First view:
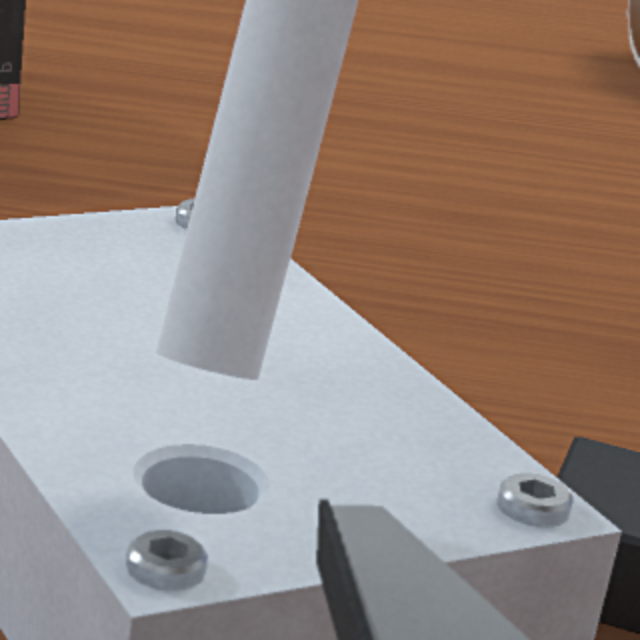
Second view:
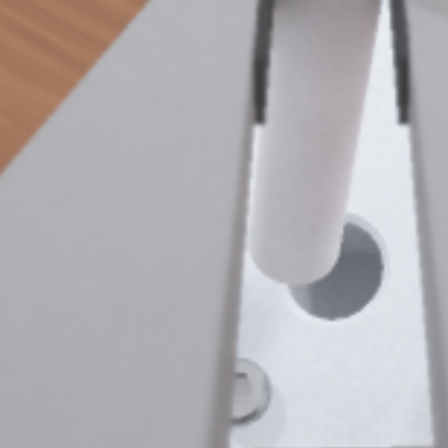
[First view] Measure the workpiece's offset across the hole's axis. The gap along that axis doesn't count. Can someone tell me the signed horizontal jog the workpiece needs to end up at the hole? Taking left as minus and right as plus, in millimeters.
+0.7 mm
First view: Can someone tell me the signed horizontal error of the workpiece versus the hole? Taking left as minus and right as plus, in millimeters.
-0.7 mm
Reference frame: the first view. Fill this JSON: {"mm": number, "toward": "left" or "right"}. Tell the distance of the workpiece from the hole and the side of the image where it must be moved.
{"mm": 0.7, "toward": "right"}
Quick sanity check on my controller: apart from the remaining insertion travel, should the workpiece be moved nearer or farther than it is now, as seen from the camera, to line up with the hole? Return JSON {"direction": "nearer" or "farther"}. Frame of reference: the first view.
{"direction": "farther"}
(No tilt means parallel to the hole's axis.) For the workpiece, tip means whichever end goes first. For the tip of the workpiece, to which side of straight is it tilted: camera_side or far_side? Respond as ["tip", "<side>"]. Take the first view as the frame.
["tip", "camera_side"]
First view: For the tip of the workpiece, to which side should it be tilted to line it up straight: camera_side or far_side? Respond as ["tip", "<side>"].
["tip", "far_side"]
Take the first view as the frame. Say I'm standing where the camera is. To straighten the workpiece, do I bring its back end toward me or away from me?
Toward
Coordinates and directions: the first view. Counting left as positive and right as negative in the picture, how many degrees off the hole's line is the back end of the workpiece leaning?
-7.3°
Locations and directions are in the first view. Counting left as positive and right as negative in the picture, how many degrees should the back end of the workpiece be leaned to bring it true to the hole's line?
7.3°
